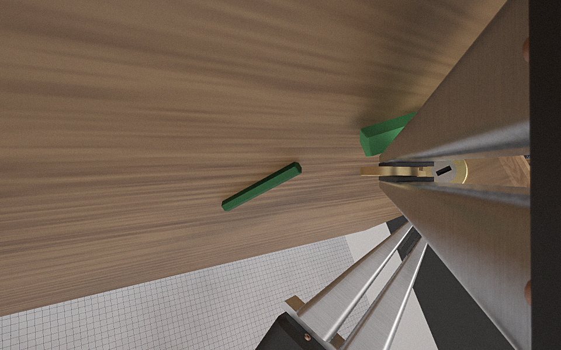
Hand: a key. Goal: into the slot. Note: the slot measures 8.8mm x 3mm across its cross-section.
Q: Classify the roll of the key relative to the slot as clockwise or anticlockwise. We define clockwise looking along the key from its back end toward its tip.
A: clockwise

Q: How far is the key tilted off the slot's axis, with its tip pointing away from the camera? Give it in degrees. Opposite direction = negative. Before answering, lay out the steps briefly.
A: Tip at [423, 173]
30 mm back along its center line: [396, 172]
If it were straight, that would be at [394, 174]
The difference has a component of 1.6 px nearer to the camera
At about 1.96 px/mm, that's 1.6 / 1.96 = 0.8 mm
Its back end leans asin(0.8 / 30) = 2° that way, so its tip points further from the camera
=> +2

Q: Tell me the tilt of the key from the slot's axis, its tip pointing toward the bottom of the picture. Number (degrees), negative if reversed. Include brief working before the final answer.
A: Tip at [423, 173]
30 mm back along its center line: [396, 172]
If it were straight, that would be at [394, 174]
The difference has a component of 2.2 px toward the top of the picture
At about 2.1 px/mm, that's 2.2 / 2.1 = 1.0 mm
Its back end leans asin(1.0 / 30) = 2° that way, so its tip points toward the bottom of the picture
=> +2
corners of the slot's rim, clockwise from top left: [435, 171], [449, 165], [451, 169], [437, 176]
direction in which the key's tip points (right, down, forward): [0.73, 0.03, 0.68]
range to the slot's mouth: 21.5 cm
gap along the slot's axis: 26.3 mm
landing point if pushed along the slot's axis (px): [443, 173]
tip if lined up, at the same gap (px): [423, 170]
